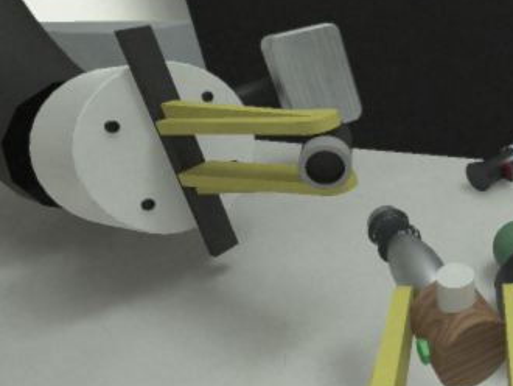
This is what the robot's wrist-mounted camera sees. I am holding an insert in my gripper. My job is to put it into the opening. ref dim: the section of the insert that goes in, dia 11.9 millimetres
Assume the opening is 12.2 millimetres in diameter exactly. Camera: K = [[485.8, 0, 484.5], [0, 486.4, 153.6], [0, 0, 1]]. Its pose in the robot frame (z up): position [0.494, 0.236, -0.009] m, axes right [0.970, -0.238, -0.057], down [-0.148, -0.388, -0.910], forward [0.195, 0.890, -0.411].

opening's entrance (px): [325, 167]
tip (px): [383, 220]
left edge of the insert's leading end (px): [367, 223]
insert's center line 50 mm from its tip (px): [446, 312]
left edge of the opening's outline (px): [305, 168]
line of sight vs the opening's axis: 26.2°
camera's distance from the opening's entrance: 16.3 cm
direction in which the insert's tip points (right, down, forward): [-0.49, -0.37, 0.79]
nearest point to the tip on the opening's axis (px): [325, 170]
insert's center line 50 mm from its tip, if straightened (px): [394, 326]
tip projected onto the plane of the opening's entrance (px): [383, 217]
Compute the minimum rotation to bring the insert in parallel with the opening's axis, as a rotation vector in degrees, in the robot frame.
[-1, 0, -15]
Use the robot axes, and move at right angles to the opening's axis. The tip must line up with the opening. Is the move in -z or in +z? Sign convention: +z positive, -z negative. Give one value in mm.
+21.9
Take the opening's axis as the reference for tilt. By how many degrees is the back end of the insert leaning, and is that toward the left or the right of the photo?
15.4°, toward the right.
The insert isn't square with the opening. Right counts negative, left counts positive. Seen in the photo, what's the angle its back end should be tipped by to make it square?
15.4°
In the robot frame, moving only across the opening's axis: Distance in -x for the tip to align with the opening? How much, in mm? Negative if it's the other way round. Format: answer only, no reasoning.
+15.2
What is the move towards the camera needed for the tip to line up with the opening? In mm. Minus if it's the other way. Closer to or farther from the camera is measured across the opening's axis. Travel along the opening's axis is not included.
+19.4
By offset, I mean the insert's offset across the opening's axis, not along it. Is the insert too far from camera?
Yes
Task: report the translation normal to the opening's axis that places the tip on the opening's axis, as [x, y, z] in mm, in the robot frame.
[-15.2, -0.6, 21.9]
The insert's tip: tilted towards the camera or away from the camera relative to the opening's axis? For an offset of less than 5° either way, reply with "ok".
ok
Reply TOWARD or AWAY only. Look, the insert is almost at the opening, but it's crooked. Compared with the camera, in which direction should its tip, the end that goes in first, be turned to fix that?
TOWARD
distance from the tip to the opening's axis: 26.7 mm
